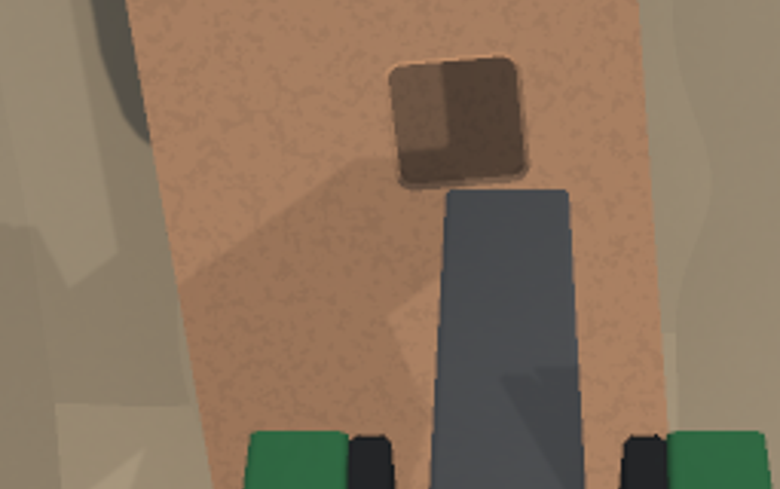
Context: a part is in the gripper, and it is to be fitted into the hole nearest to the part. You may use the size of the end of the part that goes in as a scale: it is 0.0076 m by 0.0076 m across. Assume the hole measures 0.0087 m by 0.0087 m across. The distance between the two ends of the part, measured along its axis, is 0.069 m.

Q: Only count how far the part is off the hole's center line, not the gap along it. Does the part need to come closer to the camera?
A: Yes.
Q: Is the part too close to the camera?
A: No.
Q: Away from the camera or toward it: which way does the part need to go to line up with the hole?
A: toward
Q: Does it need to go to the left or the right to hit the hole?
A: left
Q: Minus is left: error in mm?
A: 3 mm
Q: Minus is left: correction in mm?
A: -3 mm
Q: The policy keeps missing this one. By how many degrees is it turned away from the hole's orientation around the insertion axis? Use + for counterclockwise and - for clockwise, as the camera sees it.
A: -5°
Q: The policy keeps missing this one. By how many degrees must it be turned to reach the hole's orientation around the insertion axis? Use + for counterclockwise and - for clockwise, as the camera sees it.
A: 5°
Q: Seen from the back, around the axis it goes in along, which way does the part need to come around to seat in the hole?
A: Counterclockwise
